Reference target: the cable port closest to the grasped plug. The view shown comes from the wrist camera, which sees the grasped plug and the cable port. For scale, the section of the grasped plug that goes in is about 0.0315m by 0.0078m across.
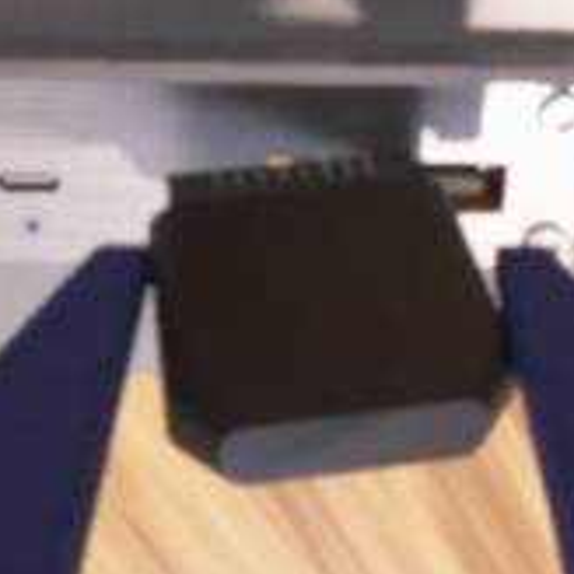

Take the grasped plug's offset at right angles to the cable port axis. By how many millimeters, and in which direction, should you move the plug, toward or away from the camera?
3.3 mm away from the camera

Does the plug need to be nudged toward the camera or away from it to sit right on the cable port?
Away from it

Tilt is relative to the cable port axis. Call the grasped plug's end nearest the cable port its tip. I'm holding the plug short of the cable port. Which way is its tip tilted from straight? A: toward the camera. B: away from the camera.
A

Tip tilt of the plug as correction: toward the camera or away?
As correction, the tip should be tilted 8° away from the camera.

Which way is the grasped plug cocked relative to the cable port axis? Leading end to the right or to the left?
left

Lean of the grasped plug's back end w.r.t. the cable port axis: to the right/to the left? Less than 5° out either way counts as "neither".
right

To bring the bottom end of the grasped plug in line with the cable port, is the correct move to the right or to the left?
right

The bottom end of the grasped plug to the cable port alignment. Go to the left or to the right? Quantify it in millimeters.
12.5 mm right

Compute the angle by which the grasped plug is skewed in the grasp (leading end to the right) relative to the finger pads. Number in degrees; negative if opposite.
-10
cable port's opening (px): (387, 187)
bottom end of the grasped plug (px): (290, 185)
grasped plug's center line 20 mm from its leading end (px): (317, 290)
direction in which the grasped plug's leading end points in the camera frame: [-0.17, -0.60, 0.78]
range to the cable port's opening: 15.8 cm
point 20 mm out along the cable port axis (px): (395, 272)
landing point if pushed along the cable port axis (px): (291, 167)
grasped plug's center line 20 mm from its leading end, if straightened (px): (286, 274)
